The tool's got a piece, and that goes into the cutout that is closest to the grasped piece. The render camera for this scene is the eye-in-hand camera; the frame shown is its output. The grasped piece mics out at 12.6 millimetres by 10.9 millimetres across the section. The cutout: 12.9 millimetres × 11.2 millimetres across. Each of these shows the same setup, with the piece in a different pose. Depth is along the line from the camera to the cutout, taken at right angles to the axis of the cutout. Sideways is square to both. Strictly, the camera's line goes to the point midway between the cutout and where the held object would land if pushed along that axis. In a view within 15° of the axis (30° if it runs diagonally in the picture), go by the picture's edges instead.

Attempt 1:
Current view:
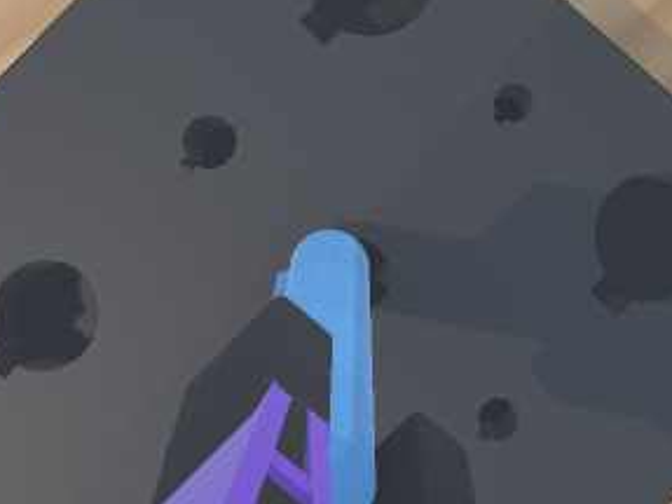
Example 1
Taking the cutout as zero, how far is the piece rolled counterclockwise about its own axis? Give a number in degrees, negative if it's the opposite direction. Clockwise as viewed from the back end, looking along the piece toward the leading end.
-29

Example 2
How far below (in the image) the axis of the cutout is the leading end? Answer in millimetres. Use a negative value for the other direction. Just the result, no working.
-1.5

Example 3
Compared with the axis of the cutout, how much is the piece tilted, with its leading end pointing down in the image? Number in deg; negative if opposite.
-21

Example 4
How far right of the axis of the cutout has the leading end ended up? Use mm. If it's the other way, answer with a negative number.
-2.7

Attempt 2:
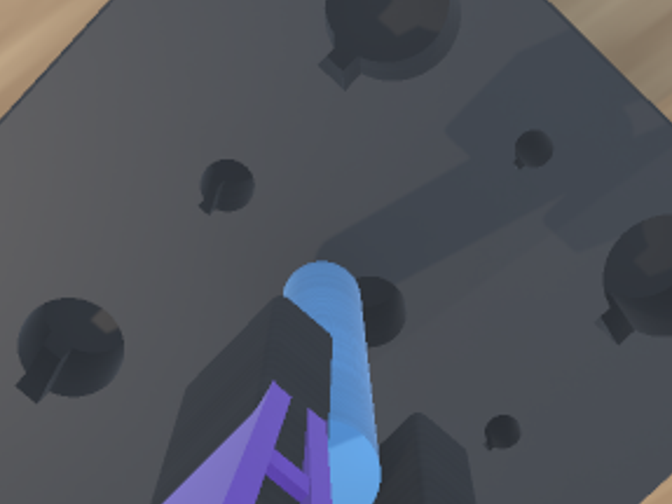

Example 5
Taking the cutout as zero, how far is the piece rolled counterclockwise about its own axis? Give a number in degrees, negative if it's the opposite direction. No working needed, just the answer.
-2

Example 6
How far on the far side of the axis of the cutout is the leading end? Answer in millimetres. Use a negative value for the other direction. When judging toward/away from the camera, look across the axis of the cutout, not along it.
-5.3

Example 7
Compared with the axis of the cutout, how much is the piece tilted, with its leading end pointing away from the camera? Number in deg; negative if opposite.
+4

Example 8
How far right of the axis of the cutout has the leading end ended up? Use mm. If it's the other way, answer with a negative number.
-6.7

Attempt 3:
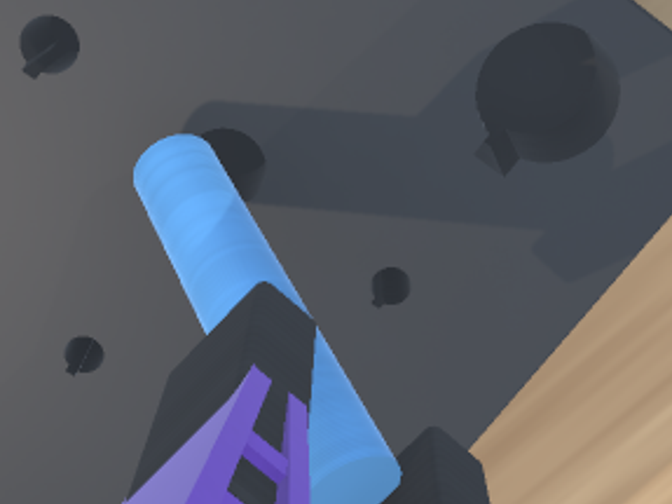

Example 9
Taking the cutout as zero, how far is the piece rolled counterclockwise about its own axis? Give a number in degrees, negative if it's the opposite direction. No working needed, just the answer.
+25

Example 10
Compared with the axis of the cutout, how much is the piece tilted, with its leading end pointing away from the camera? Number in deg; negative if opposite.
-9

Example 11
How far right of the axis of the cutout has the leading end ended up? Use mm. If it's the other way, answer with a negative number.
-5.9

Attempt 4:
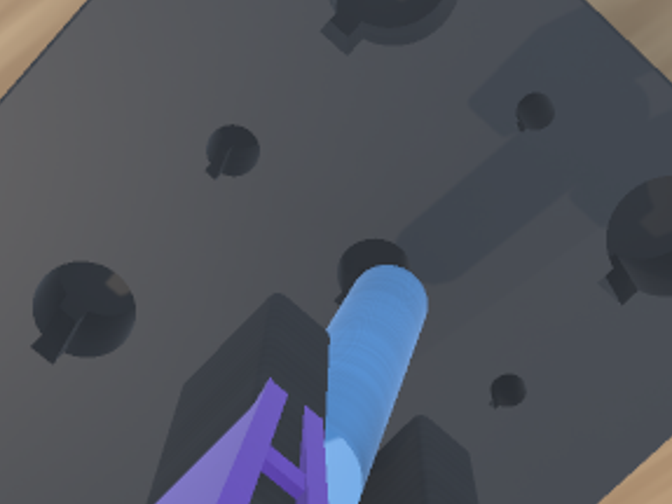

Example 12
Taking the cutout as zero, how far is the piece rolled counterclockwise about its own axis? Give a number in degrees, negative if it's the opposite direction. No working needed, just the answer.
0

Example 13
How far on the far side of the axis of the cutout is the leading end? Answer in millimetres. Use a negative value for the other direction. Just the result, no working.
-0.4

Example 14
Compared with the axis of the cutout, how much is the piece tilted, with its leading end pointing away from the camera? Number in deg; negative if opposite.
+7

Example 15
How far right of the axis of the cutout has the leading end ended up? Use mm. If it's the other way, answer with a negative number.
+1.8

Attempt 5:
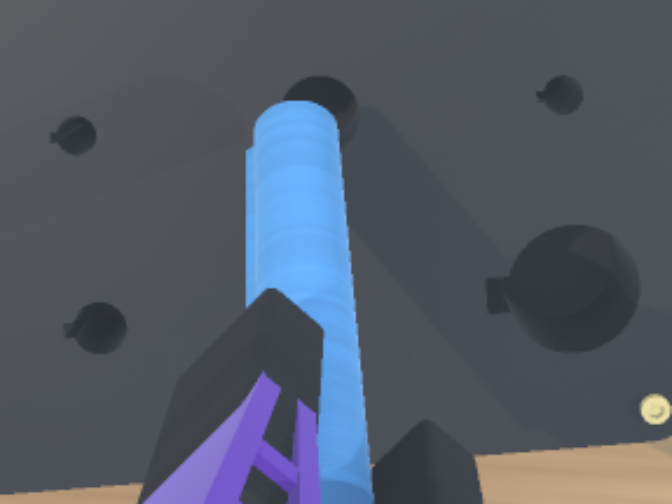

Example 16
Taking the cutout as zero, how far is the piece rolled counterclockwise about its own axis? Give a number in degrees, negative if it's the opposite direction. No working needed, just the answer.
+31

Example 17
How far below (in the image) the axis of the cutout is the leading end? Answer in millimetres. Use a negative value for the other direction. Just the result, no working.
+0.5

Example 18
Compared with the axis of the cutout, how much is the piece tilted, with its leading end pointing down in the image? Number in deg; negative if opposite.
-33

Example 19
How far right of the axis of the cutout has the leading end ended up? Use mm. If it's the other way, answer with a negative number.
-2.9

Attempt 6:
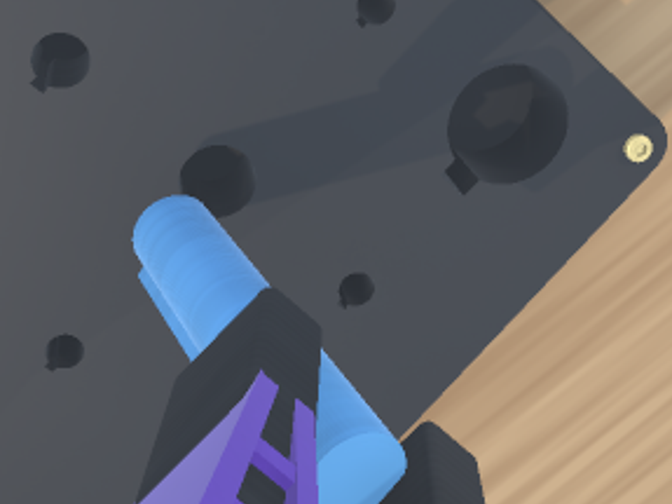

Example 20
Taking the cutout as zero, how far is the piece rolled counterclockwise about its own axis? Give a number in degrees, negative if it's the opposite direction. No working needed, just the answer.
+11

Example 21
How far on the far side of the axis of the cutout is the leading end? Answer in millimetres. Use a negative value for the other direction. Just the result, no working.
+0.9

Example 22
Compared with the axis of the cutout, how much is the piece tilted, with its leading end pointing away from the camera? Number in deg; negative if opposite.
-7

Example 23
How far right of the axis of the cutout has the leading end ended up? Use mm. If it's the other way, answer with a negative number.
-7.3
